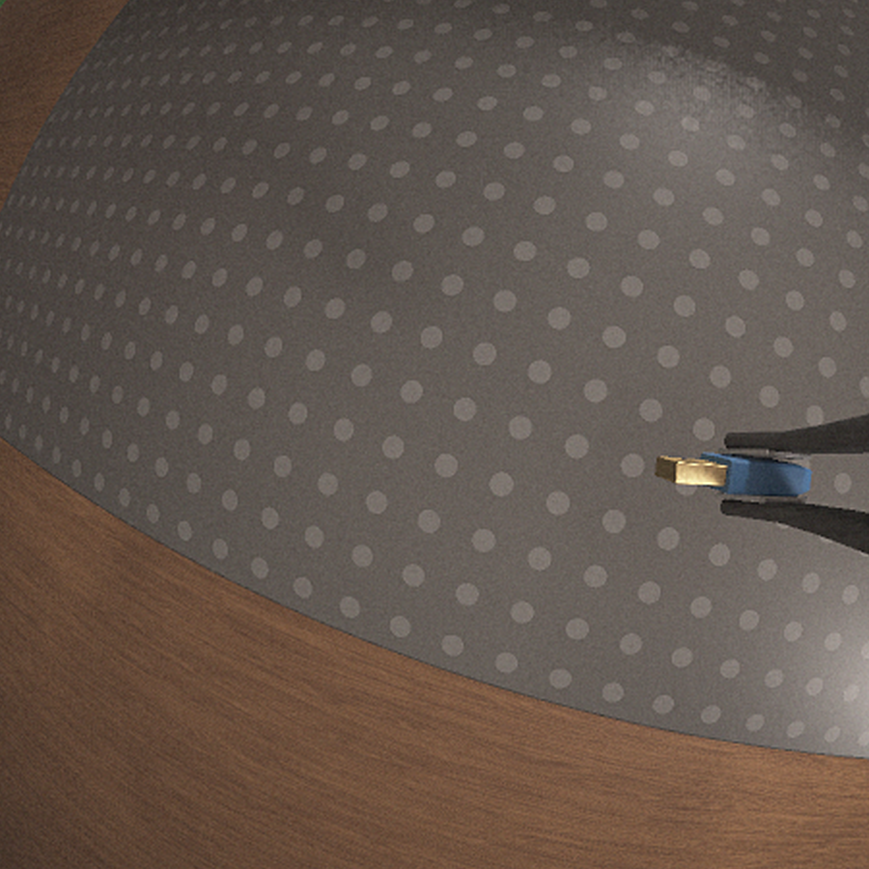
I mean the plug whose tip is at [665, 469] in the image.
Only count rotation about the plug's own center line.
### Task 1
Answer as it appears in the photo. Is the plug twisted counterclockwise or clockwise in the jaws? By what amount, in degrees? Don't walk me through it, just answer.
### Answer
6.0° clockwise
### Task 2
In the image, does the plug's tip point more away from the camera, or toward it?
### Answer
Toward
